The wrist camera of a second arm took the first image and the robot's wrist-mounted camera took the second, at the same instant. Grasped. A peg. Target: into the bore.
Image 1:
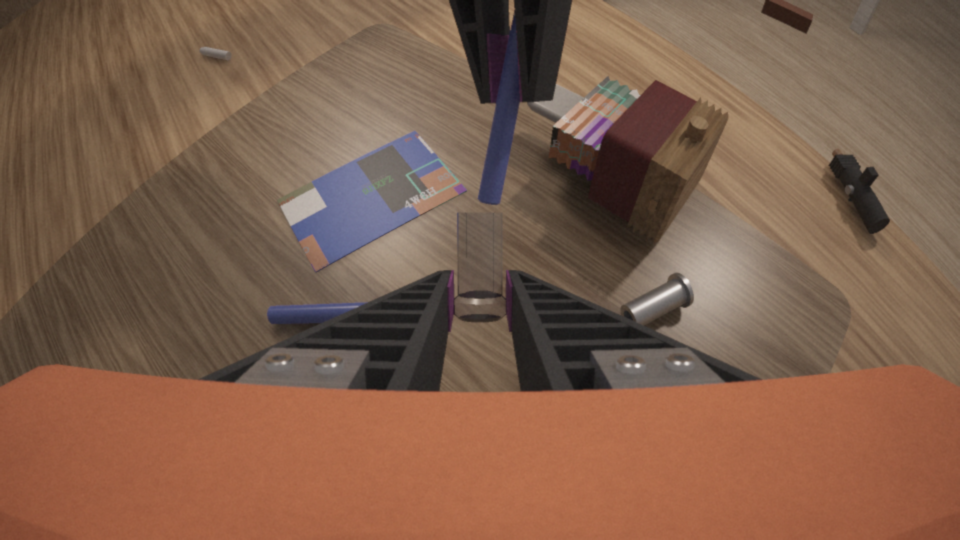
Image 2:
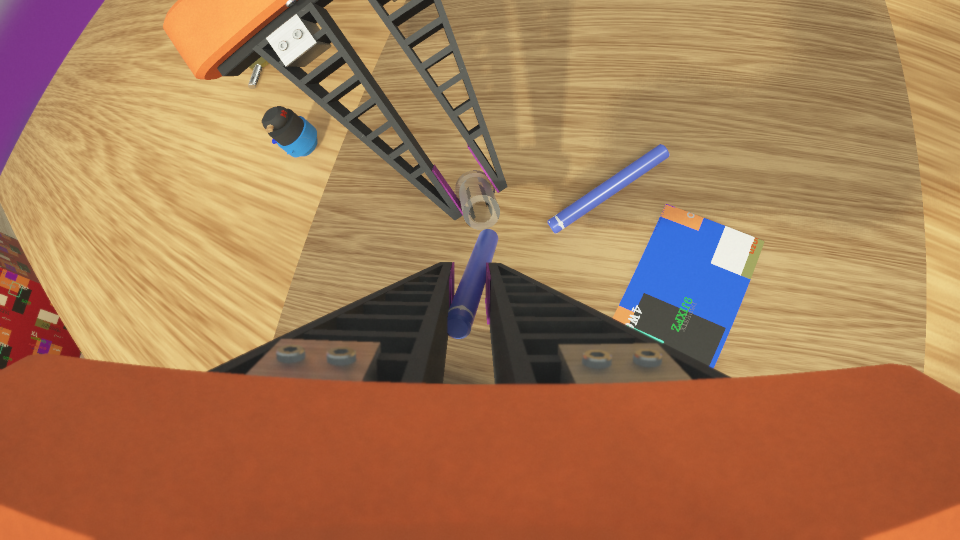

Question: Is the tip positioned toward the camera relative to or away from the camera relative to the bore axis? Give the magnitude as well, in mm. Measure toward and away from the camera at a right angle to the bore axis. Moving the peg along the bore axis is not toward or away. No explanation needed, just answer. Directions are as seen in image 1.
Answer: 9.8 mm away
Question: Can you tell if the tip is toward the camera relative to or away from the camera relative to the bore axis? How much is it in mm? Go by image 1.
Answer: 9.8 mm away
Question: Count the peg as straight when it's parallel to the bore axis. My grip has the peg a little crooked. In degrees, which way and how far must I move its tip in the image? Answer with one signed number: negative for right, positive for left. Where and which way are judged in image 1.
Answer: -11°
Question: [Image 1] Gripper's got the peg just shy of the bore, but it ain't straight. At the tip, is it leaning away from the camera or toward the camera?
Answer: Away
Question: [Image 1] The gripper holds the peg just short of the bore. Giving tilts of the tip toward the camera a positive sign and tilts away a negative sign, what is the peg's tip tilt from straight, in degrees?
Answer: -8°
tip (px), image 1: x=488, y=203
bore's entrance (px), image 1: x=479, y=212
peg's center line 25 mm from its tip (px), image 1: x=501, y=135
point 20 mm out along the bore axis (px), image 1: x=479, y=154
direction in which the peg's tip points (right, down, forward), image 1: [-0.19, 0.95, 0.24]
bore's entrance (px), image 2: x=481, y=212
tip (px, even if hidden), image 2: x=488, y=237
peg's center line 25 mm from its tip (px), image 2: x=480, y=261
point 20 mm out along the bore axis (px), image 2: x=486, y=229
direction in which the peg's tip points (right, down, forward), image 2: [0.14, -0.41, 0.90]
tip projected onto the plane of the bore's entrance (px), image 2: x=487, y=234
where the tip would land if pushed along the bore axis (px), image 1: x=488, y=212
